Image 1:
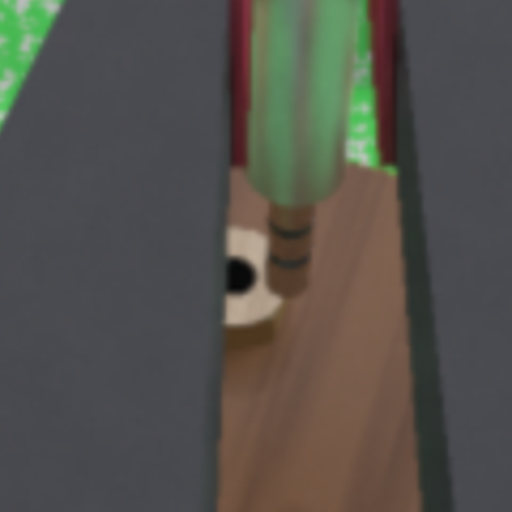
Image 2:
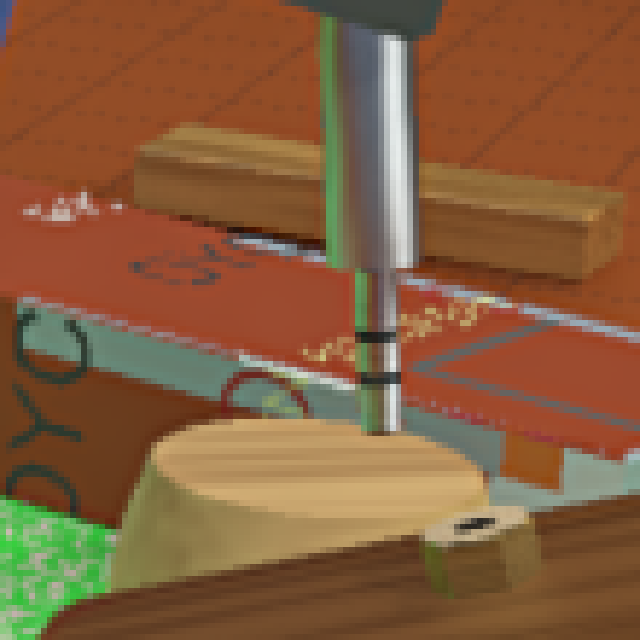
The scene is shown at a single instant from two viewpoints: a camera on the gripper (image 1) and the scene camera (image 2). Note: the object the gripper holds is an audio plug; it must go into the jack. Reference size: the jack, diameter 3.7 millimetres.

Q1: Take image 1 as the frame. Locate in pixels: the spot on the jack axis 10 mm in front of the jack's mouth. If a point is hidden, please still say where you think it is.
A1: (237,217)
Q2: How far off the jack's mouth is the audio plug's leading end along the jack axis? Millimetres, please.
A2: 11 mm
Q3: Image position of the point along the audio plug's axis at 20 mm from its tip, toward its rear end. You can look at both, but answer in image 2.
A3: (371,187)
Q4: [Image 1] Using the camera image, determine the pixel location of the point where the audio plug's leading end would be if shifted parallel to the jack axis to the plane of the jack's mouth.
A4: (281,345)
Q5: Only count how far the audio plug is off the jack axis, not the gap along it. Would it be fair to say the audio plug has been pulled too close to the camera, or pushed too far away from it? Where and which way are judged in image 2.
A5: pulled
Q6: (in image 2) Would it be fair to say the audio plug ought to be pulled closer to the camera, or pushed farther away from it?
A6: pushed
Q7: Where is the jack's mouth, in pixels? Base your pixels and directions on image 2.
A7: (474,524)
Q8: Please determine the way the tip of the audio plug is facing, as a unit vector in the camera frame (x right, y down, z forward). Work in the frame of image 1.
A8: [-0.03, 0.70, 0.71]
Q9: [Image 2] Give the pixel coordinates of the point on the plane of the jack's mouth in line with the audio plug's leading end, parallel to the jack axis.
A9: (411,555)
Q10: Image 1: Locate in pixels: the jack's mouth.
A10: (235,276)
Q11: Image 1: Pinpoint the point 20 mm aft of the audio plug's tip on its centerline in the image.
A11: (298,112)
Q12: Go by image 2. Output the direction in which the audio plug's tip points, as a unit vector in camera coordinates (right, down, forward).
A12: [0.06, 0.96, 0.28]
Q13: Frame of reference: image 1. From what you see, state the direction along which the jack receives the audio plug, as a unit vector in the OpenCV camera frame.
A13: [-0.02, 0.56, 0.83]
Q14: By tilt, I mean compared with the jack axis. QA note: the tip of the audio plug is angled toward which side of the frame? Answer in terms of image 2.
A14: Left
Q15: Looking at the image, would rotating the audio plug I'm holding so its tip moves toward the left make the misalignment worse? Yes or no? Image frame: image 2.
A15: Yes
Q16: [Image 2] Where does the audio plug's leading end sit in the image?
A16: (381,432)
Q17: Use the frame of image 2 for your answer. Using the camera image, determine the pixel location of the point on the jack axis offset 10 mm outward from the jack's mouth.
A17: (447,409)
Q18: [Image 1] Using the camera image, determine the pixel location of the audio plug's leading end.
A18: (286,285)
